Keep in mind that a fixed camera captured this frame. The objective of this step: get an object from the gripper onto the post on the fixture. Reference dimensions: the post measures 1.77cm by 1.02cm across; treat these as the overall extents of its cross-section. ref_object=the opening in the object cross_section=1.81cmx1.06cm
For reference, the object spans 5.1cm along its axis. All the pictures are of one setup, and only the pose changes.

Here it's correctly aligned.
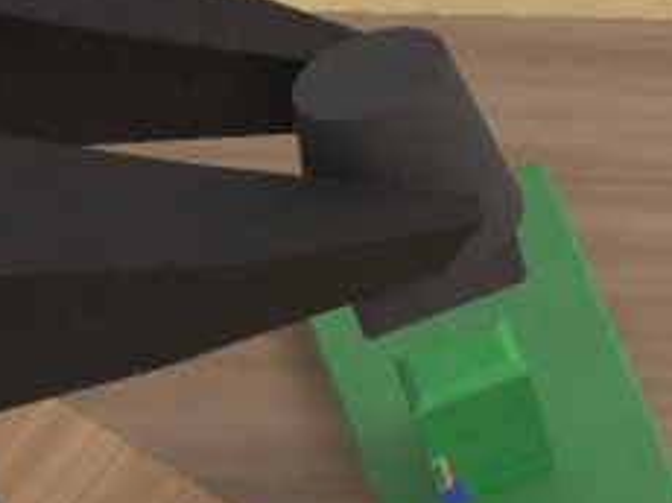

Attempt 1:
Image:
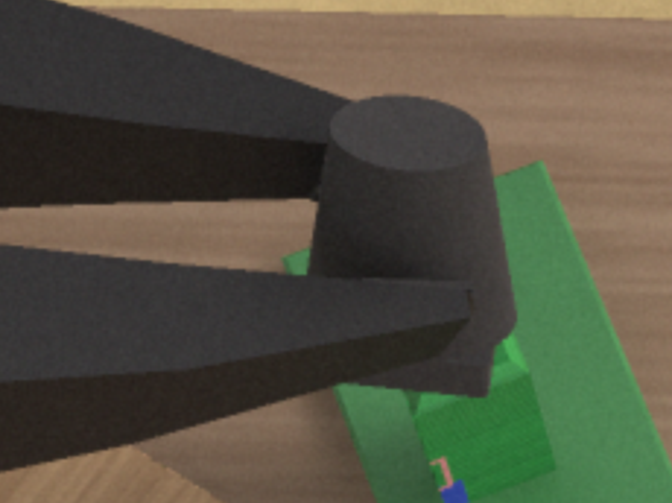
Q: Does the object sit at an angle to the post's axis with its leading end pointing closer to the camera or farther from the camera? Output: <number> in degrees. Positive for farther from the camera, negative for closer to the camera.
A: -2.9
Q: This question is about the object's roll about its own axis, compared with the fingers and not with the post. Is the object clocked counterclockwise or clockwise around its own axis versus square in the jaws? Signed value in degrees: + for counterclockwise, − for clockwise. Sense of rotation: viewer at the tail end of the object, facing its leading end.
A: -16.9
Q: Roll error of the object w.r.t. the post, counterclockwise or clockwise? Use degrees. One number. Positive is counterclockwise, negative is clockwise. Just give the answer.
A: -26.0

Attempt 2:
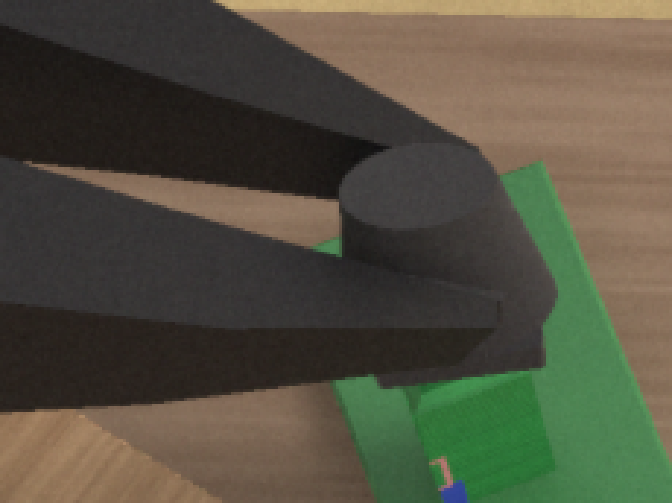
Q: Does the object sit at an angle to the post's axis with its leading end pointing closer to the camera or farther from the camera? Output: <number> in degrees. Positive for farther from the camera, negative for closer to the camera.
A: +6.9
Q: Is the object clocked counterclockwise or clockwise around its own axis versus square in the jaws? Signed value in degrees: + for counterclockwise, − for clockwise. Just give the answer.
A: +0.1
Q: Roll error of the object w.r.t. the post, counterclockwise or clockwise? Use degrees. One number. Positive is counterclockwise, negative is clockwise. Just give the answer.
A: -14.4

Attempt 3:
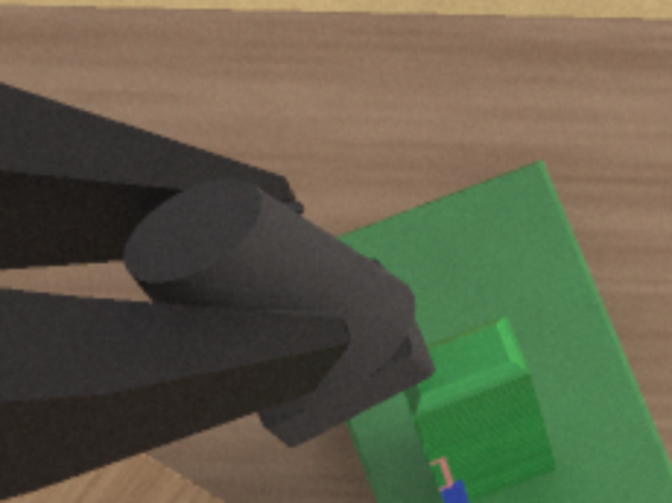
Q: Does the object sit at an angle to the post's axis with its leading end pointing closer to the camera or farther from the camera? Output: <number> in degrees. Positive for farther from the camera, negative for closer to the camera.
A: +0.8
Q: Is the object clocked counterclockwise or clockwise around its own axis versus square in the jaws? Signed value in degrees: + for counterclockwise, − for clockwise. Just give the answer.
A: 0.0
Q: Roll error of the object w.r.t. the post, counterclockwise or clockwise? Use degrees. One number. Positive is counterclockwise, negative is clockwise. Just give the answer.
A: 0.0

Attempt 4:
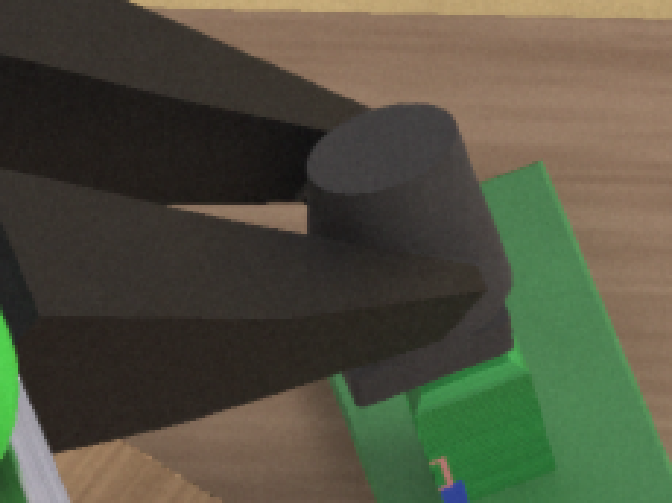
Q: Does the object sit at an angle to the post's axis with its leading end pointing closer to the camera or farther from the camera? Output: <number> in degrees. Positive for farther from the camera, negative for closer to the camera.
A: 0.0
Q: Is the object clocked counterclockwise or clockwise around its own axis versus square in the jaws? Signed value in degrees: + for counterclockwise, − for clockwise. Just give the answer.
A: 0.0
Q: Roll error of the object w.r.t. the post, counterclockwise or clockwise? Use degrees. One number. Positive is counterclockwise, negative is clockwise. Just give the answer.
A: +2.1

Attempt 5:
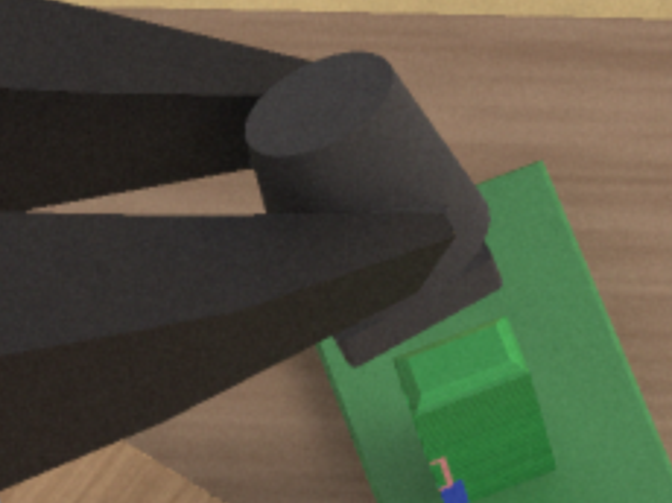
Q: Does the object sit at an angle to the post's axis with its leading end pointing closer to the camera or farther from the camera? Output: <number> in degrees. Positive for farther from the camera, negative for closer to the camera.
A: +0.1
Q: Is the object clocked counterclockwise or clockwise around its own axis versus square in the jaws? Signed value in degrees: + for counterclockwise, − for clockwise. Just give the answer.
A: +0.1
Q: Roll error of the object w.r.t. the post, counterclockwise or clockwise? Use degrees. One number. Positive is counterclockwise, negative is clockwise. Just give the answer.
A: +7.4

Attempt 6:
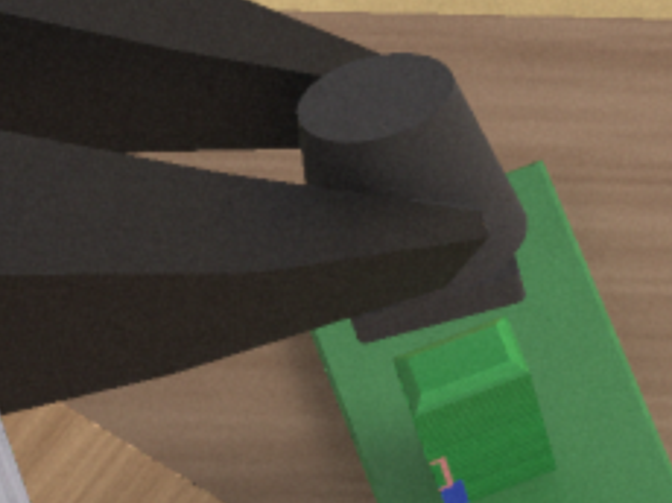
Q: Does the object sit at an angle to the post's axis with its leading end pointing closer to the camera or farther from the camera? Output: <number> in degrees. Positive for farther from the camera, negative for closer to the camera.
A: +1.9
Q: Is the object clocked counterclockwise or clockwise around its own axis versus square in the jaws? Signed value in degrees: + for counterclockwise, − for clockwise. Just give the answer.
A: -6.5
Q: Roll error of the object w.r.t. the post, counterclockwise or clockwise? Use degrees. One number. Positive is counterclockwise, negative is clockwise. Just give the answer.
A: -6.5

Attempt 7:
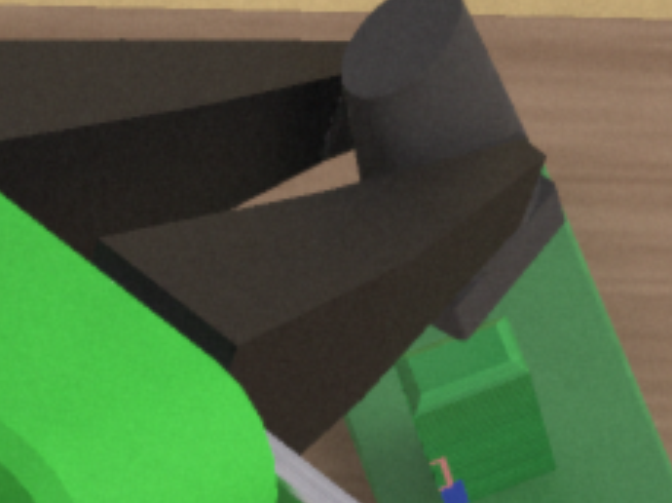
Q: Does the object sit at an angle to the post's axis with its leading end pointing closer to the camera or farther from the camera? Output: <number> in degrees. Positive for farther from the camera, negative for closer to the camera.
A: -5.6
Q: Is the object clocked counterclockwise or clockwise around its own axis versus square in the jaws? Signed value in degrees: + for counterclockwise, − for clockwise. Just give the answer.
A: +5.4
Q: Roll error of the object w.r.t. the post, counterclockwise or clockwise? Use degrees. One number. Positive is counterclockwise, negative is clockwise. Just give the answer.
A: +33.7
